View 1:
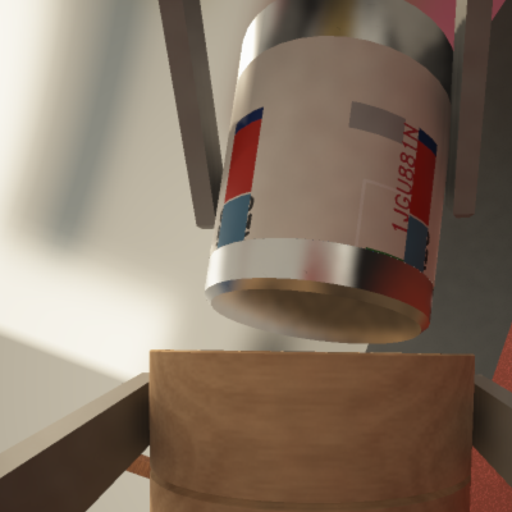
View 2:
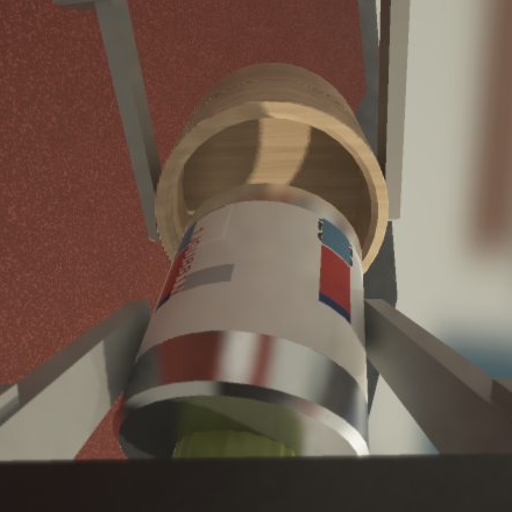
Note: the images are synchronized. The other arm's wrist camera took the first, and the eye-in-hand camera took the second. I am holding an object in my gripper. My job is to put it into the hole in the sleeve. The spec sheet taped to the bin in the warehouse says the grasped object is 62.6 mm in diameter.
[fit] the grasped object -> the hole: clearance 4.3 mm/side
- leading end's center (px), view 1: (315, 321)
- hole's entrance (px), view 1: (313, 351)
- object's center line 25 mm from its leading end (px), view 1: (327, 236)
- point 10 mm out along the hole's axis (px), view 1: (313, 313)
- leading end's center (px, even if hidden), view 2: (271, 258)
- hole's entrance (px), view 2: (271, 224)
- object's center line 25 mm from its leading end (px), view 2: (262, 310)
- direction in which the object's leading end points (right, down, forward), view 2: [0.11, -0.74, 0.67]
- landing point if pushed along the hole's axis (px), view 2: (271, 246)
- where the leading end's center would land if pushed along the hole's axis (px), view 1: (315, 351)
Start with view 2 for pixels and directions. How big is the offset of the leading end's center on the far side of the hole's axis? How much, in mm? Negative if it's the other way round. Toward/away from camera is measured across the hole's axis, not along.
8.8
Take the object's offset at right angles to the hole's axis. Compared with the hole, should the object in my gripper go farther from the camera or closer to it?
It should go closer to the camera.
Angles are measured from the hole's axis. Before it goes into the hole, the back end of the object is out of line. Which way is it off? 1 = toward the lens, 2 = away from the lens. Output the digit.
2
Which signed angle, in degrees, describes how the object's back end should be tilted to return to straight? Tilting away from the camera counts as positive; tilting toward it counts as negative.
-10°
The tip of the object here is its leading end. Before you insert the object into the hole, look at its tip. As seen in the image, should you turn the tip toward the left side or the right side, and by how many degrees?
The left side, 6 degrees
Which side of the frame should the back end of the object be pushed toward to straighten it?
Right
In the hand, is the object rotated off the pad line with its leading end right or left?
right
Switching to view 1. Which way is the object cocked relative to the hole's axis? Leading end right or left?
left
